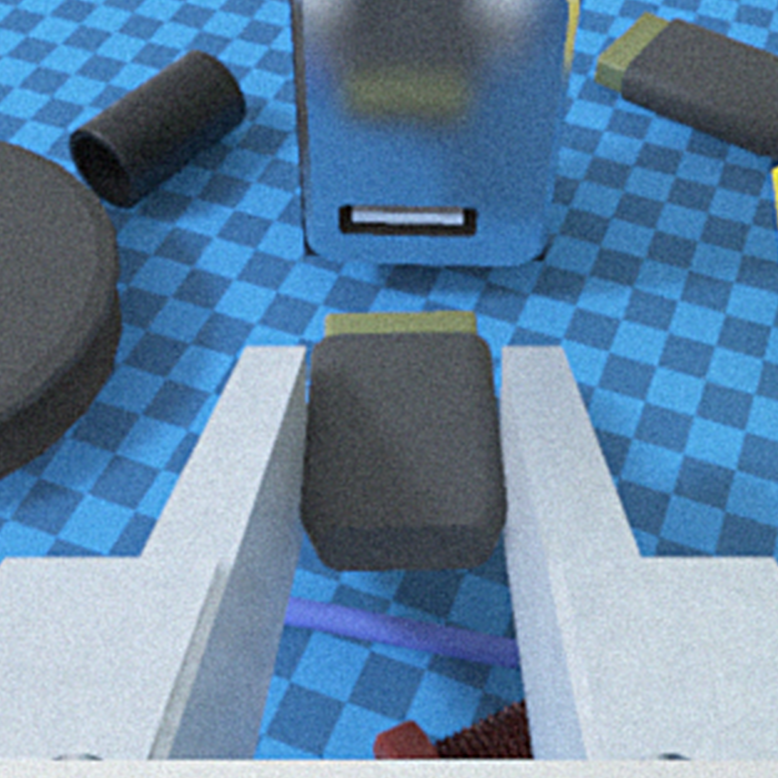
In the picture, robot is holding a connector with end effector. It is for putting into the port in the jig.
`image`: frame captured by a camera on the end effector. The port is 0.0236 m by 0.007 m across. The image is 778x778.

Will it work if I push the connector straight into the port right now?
Not yet. Swing the connector's rear end 10 degrees away from the camera, pivoting on its leading end. Move the connector 0.8 mm right and 1.9 mm away from the camera. Then push it straight in.
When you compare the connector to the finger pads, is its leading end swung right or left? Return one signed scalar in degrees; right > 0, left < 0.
-2
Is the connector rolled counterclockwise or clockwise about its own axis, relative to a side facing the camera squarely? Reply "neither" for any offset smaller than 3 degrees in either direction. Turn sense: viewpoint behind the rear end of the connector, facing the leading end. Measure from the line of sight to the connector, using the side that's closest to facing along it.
neither
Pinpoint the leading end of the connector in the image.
(401, 328)
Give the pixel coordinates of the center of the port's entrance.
(407, 221)
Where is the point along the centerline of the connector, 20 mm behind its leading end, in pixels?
(402, 414)
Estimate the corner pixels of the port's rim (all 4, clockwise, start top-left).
(337, 204), (478, 207), (476, 237), (338, 234)
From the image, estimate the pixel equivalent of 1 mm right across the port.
5.9
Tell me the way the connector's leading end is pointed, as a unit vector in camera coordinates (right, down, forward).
[-0.03, -0.62, 0.79]
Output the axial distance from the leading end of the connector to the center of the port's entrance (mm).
26.5 mm
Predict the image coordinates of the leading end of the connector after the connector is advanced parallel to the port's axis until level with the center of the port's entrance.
(403, 212)
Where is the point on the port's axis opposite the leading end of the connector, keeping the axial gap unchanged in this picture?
(406, 336)
